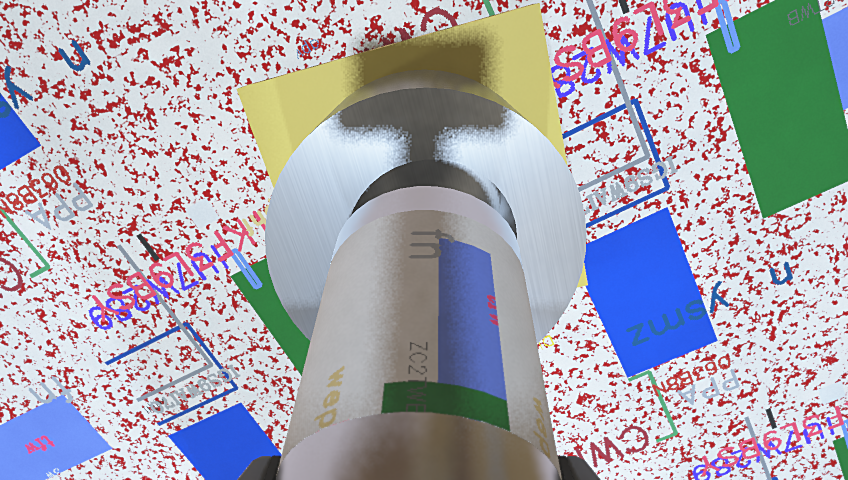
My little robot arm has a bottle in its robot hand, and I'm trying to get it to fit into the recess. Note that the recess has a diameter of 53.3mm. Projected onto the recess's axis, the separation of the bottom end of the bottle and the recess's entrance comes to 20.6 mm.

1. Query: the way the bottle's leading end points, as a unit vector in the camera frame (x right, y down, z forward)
[0.03, -0.60, 0.80]
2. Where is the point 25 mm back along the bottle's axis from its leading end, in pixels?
[424, 326]
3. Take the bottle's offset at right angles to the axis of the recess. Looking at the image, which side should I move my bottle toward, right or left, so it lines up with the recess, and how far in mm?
Right, 1.7 mm
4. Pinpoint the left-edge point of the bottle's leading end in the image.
[343, 262]
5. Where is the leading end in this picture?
[426, 260]
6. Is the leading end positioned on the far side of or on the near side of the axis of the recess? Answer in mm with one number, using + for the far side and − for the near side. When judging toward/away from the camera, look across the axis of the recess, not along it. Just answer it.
-3.0
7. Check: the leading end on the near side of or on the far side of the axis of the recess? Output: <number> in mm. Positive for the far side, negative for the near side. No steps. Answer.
-3.0
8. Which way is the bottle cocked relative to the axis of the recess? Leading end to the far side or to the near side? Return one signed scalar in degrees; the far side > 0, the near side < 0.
-15
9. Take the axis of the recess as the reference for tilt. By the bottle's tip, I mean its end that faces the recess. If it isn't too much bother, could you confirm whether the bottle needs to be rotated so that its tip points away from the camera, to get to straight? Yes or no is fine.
Yes
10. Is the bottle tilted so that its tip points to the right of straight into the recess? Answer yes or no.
yes
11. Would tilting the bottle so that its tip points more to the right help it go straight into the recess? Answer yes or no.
no
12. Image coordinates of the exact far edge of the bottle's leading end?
[430, 320]
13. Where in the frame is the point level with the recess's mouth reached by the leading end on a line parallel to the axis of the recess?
[426, 234]
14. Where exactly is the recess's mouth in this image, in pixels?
[431, 242]
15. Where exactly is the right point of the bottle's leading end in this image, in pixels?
[511, 259]
